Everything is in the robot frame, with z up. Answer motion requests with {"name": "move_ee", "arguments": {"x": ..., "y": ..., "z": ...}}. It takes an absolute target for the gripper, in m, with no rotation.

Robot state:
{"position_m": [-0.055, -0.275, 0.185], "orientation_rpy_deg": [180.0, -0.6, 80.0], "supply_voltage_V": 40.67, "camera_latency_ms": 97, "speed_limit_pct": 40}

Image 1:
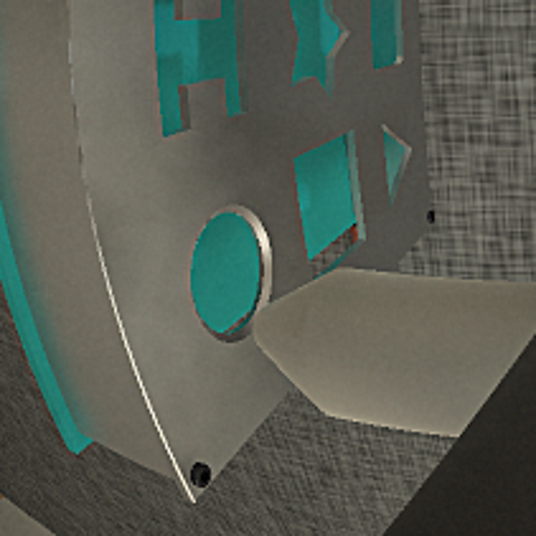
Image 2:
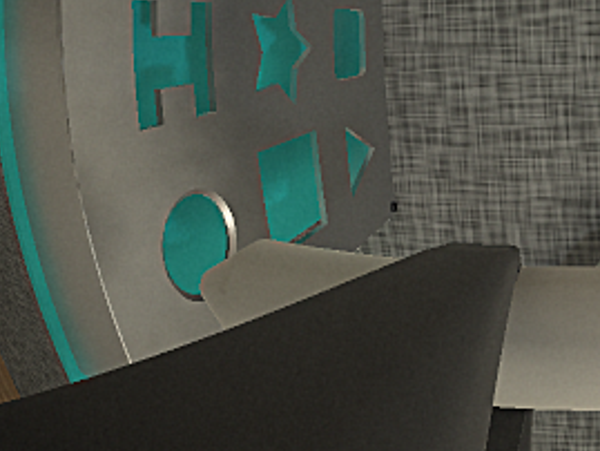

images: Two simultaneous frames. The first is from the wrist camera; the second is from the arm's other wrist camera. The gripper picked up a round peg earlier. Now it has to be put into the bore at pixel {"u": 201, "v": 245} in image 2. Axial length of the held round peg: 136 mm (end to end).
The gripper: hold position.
{"name": "move_ee", "arguments": {"x": -0.055, "y": -0.275, "z": 0.185}}
